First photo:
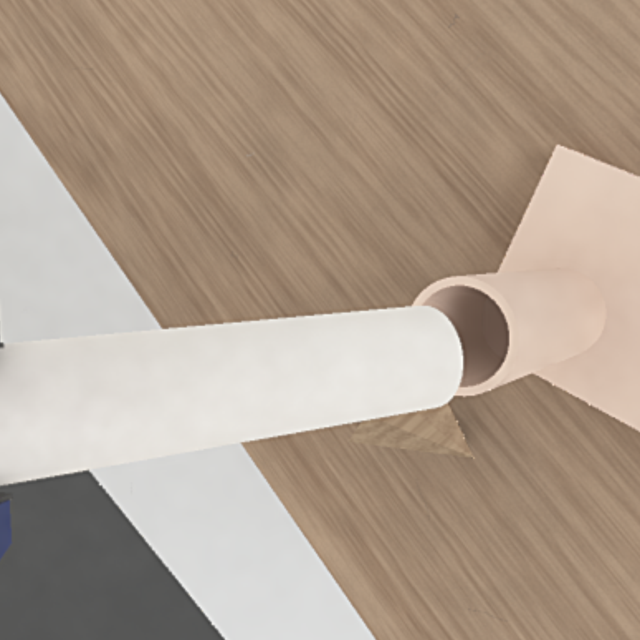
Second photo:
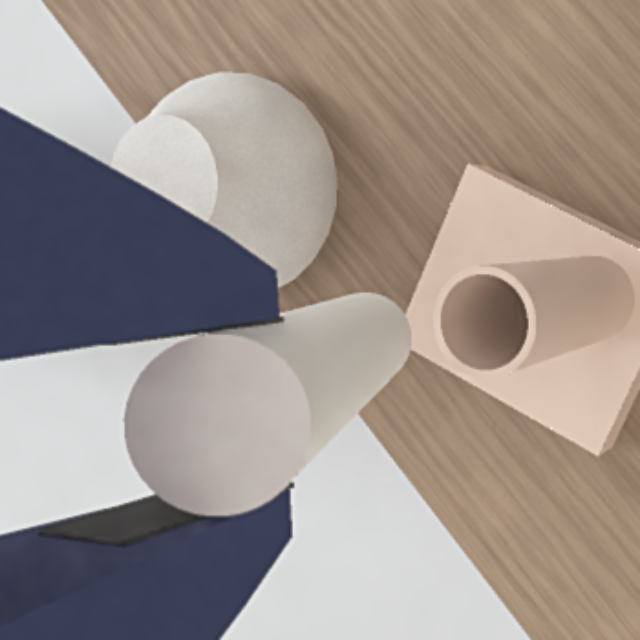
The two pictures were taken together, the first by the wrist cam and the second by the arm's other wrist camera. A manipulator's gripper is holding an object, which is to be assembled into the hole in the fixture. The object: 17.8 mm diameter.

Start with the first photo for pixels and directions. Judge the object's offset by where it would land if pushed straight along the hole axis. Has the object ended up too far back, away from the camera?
No
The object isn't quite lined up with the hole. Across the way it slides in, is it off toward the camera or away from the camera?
toward
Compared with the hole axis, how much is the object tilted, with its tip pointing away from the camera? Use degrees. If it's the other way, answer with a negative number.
-23
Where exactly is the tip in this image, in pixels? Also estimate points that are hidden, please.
(426, 356)
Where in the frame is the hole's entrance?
(459, 336)
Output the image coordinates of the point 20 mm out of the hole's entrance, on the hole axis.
(421, 345)
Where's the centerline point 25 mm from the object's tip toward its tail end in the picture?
(309, 372)
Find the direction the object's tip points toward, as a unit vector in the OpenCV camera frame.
[0.83, -0.06, 0.55]
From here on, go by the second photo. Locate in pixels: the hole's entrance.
(483, 322)
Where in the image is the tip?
(365, 338)
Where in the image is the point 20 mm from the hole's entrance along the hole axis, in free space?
(441, 331)
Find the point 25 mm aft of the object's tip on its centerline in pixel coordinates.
(342, 352)
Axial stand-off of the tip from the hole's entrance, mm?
36 mm
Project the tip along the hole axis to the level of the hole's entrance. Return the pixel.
(451, 321)
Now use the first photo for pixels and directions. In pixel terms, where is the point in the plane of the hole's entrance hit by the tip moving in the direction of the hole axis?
(496, 338)
